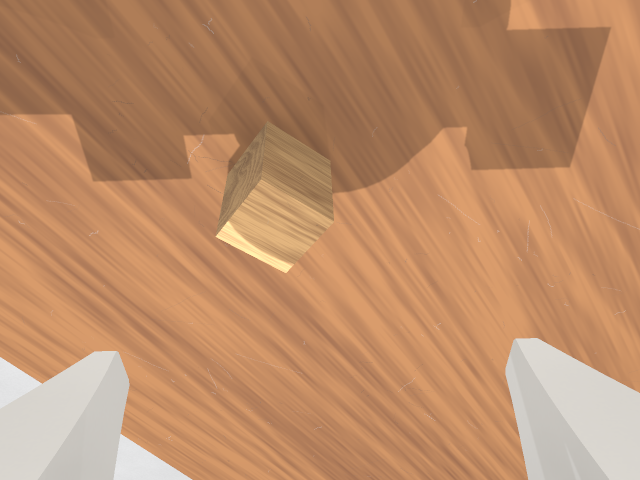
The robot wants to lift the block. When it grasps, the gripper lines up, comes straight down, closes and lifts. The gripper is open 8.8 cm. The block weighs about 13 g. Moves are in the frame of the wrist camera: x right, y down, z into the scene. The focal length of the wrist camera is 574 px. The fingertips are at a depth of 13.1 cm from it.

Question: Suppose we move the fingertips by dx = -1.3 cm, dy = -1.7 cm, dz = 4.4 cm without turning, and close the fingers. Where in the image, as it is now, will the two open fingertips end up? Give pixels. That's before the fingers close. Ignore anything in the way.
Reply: (129, 278) and (418, 269)

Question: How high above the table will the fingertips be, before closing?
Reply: 3.7 cm

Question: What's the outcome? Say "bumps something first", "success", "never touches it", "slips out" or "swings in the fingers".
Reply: never touches it
